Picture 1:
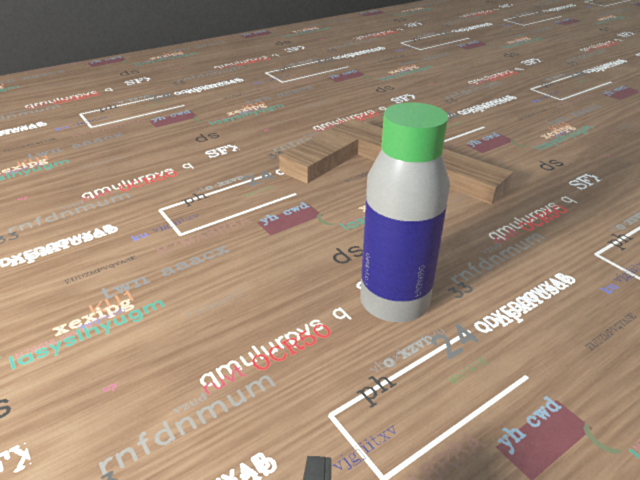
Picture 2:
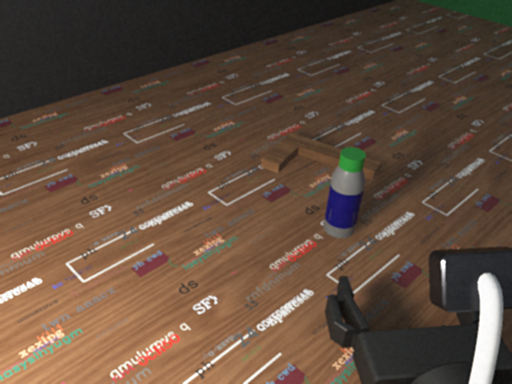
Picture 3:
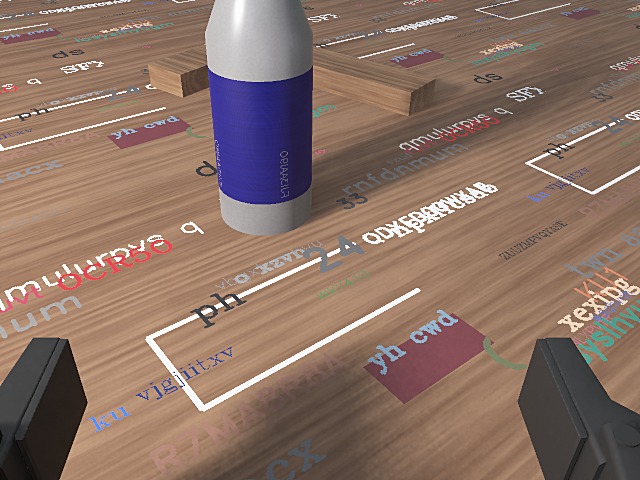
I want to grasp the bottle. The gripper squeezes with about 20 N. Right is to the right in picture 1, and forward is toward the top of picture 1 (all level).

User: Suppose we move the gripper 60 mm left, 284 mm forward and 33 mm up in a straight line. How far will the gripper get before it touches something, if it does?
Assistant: About 183 mm
